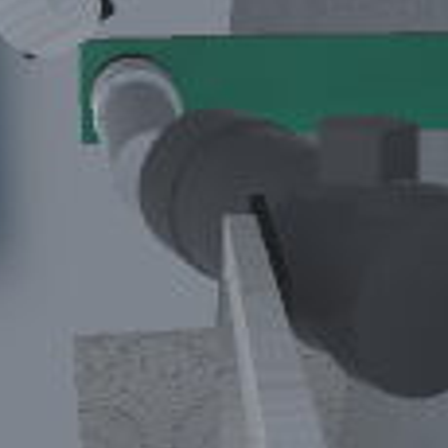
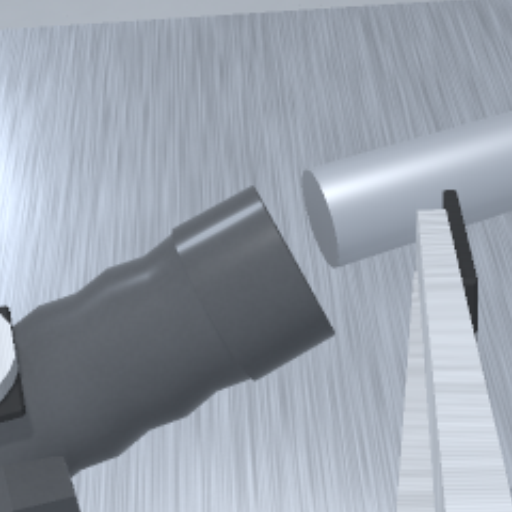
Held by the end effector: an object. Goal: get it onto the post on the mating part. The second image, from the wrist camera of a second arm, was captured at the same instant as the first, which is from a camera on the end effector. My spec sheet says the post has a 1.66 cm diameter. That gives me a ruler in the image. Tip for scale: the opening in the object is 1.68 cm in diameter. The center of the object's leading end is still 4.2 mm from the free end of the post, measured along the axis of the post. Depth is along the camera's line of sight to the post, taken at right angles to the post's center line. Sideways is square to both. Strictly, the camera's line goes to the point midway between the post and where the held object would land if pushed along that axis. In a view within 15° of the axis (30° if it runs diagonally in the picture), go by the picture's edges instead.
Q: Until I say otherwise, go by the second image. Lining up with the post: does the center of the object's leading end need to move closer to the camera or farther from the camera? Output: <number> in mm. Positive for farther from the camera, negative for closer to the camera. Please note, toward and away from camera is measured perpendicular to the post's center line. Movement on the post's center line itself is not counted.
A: -8.1
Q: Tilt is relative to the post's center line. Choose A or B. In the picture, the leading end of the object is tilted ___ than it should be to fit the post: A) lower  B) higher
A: B
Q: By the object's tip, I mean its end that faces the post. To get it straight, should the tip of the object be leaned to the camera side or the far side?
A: Lean it 10° to the far side.
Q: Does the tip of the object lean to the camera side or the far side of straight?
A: It leans to the camera side, by 10°.
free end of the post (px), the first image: (157, 174)
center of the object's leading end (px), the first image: (210, 183)
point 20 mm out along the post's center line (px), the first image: (167, 207)
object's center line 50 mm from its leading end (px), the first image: (359, 260)
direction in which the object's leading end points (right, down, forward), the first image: [-0.39, -0.18, 0.90]
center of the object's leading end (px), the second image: (294, 259)
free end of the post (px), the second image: (319, 218)
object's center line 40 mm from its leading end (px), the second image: (74, 383)
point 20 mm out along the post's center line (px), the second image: (197, 256)
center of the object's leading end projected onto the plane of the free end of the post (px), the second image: (318, 251)
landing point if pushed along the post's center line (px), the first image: (207, 177)
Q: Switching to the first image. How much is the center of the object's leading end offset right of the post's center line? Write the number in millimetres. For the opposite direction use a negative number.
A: 8.5
